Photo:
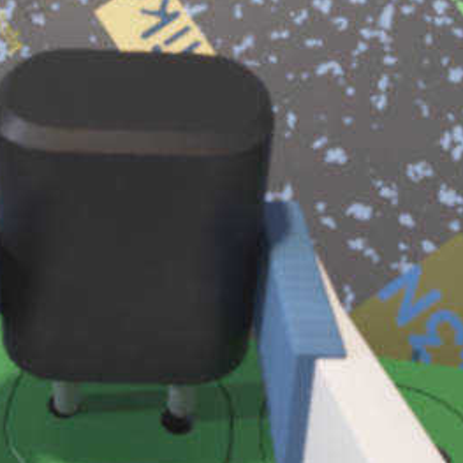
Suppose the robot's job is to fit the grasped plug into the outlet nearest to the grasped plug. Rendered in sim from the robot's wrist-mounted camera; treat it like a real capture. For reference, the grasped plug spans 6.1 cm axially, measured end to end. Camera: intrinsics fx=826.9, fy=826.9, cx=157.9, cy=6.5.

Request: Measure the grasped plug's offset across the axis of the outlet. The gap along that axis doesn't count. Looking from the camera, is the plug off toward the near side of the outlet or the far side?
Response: Far side
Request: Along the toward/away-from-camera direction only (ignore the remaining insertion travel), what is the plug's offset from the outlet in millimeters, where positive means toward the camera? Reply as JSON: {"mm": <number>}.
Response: {"mm": -0.7}
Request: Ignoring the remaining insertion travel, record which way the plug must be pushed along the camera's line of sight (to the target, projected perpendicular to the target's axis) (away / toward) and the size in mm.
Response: Toward, 0.7 mm
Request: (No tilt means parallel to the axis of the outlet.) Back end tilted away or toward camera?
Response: toward
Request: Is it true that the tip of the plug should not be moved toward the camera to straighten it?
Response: No
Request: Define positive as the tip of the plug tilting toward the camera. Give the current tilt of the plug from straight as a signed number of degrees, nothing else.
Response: -5
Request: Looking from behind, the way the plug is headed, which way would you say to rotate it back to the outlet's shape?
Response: Clockwise.
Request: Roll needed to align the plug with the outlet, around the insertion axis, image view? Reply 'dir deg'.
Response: cw 6
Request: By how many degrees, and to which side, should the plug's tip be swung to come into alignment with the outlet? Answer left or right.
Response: 3 degrees, left
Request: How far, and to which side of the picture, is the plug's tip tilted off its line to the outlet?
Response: 3° to the right
